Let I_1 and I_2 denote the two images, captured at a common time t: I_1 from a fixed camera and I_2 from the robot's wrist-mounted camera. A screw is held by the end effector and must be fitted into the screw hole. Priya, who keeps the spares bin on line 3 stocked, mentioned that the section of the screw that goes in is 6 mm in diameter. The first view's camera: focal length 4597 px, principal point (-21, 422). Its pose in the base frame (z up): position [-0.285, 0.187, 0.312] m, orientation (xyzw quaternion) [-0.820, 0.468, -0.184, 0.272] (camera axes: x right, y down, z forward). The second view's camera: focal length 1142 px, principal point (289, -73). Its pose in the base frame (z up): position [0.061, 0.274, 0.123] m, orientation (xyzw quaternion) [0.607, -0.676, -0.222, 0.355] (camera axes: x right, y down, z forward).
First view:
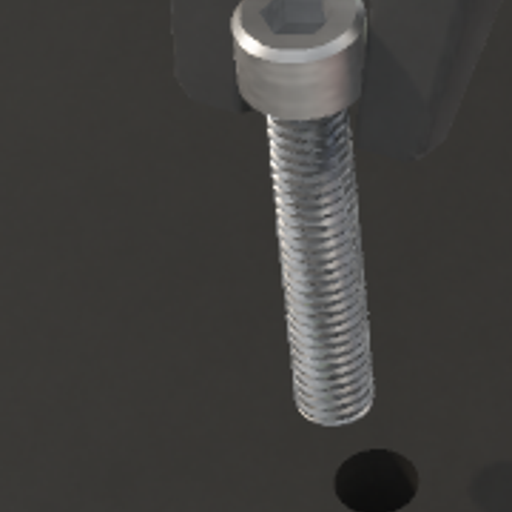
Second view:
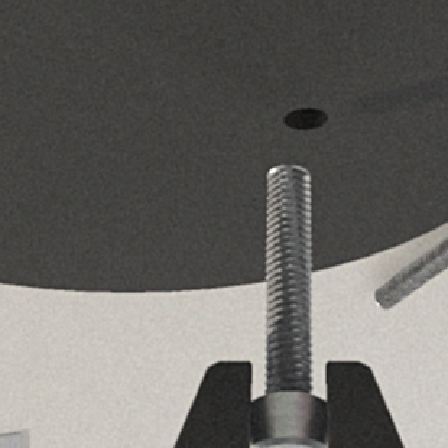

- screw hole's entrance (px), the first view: (376, 482)
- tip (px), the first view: (335, 400)
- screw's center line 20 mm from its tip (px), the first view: (315, 200)
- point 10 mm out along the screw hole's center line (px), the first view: (369, 397)
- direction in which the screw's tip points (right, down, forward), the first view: [0.12, 0.71, 0.69]
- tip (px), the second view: (289, 174)
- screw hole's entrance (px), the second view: (305, 119)
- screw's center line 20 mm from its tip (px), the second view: (289, 313)
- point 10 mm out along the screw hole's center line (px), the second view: (310, 183)
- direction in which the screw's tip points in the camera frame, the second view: [0.00, -0.73, 0.68]
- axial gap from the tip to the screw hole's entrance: 8.3 mm
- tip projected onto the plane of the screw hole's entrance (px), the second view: (285, 120)
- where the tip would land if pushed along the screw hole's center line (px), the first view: (341, 470)
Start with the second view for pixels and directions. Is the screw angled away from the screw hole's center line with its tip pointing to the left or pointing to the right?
right
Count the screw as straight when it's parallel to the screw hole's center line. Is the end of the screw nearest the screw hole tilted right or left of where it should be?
right
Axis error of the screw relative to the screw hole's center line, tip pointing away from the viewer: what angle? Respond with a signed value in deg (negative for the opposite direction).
5.1
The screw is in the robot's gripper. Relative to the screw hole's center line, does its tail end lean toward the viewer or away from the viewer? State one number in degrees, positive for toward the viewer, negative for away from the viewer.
5.1
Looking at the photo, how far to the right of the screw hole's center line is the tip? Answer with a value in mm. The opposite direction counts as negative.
-2.9
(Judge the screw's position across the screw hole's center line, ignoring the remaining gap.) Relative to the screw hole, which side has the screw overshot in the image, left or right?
Left
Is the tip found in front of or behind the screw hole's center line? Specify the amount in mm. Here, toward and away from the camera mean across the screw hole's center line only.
0.0 mm
